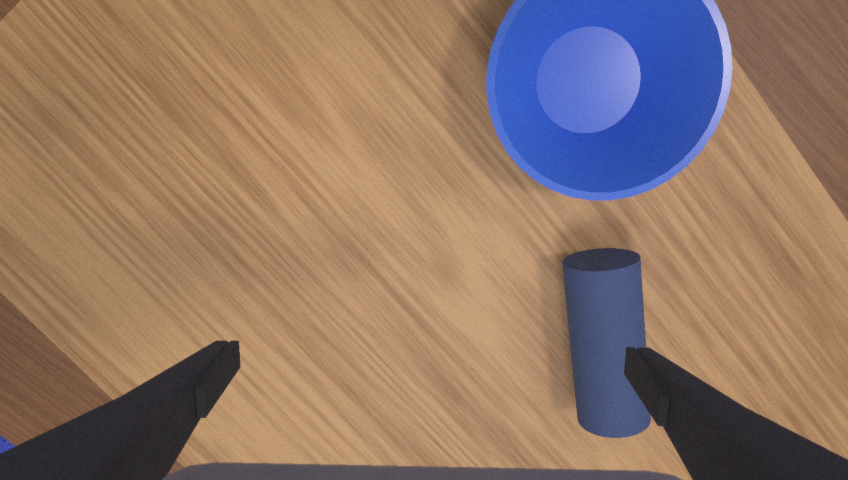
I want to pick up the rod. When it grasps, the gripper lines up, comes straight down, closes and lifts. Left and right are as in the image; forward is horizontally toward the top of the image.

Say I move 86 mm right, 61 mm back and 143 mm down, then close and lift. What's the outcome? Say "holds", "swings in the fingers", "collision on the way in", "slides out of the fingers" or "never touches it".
holds

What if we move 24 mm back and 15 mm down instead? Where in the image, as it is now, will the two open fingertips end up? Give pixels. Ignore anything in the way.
(263, 407) and (600, 413)

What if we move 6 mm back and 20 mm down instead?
(263, 343) and (601, 349)

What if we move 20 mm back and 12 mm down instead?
(259, 403) and (604, 409)

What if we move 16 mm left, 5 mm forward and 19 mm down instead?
(202, 304) and (545, 310)

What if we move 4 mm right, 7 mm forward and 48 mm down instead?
(297, 270) and (593, 274)

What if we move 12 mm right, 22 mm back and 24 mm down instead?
(313, 389) and (636, 395)

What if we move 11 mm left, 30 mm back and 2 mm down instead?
(207, 455) and (568, 462)

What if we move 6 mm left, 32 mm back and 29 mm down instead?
(258, 411) and (568, 416)
